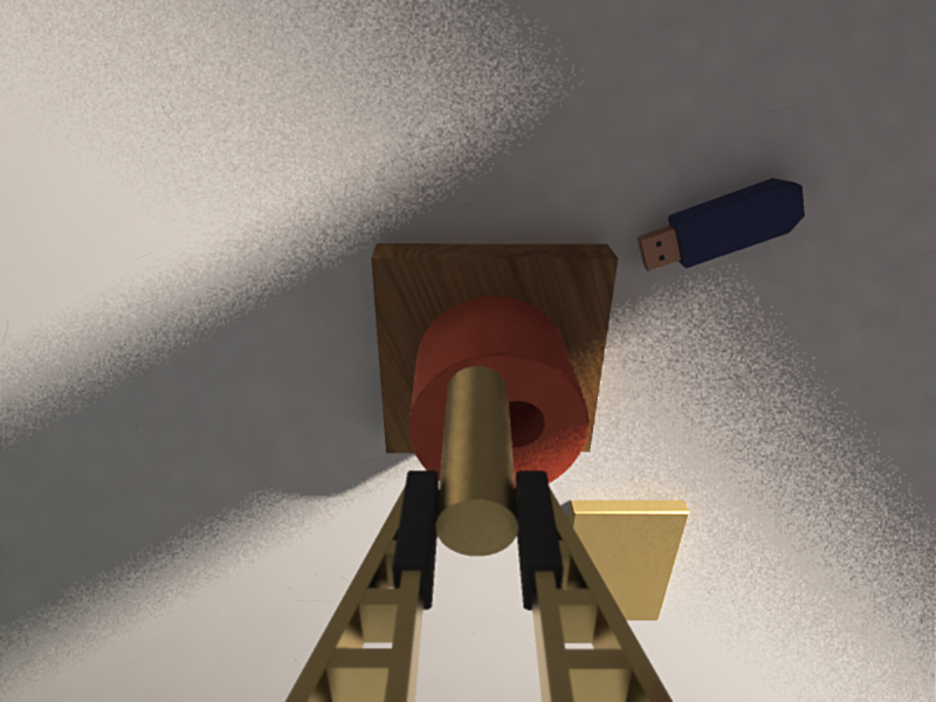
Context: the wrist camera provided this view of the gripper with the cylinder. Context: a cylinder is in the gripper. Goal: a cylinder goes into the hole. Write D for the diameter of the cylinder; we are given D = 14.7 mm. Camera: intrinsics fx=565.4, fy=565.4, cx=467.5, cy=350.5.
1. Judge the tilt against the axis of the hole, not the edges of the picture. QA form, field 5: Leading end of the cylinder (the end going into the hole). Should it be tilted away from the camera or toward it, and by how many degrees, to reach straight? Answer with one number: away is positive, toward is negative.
2°
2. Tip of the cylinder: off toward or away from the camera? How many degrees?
Toward, 2°
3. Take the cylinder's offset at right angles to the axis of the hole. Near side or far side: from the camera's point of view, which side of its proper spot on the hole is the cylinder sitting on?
Near side
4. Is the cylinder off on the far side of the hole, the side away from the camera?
No
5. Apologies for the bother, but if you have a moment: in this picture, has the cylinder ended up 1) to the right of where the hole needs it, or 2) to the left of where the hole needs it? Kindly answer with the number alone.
2
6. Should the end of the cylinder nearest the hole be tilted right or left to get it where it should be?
left
